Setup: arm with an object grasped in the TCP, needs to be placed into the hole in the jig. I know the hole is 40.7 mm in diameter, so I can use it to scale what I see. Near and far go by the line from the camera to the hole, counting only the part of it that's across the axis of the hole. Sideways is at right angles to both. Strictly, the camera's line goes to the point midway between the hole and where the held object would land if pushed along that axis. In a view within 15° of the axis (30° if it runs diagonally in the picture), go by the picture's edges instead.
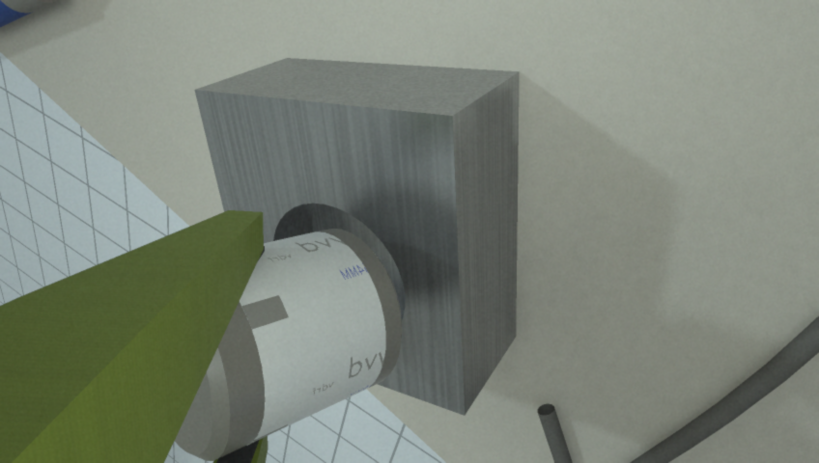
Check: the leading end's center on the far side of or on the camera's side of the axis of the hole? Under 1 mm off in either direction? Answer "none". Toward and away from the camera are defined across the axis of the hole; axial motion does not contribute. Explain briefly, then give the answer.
Leading end at [353, 305], hole at [335, 276]
Gap along the axis ≈ 11.8 mm
Pushed straight in, it lands at [381, 279]
Its miss has a component of 32.6 px towards the camera
Scale that way ≈ 2.72 px/mm
Offset = 32.6 / 2.72 = 12.0 mm
=> Camera's side
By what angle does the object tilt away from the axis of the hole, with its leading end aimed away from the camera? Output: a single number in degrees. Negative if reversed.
-3
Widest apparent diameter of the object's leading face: 142 px
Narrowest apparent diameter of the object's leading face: 83 px
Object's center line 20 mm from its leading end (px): [276, 331]
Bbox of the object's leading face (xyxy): [311, 236, 401, 373]
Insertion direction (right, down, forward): [0.50, -0.44, 0.75]
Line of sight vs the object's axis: 55°
